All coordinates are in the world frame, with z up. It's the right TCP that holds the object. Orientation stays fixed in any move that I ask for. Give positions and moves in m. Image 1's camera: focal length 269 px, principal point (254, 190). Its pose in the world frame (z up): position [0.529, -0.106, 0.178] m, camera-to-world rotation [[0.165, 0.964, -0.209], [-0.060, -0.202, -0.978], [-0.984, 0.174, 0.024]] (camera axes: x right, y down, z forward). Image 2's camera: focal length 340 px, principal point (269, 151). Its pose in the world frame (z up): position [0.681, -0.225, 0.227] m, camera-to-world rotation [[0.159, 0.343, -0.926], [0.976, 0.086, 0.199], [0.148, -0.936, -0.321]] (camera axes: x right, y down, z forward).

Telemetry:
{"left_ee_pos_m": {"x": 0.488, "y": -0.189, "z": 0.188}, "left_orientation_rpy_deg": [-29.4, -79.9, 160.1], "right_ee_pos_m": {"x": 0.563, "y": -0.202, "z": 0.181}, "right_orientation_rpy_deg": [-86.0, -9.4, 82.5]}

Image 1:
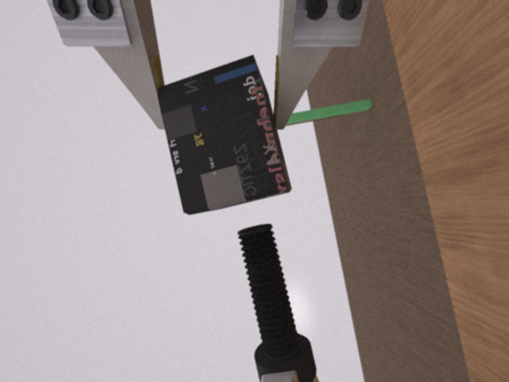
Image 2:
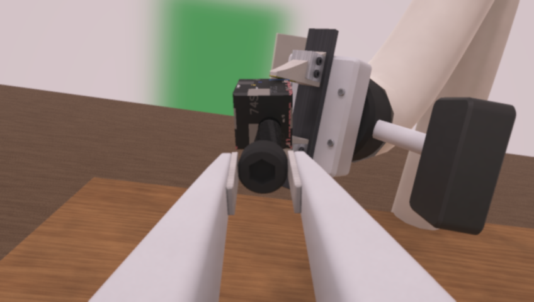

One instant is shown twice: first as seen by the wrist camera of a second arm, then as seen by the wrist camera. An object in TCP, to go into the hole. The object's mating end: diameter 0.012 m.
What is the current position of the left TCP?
{"x": 0.488, "y": -0.189, "z": 0.188}
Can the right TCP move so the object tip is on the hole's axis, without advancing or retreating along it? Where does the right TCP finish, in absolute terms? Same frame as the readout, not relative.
{"x": 0.563, "y": -0.202, "z": 0.180}
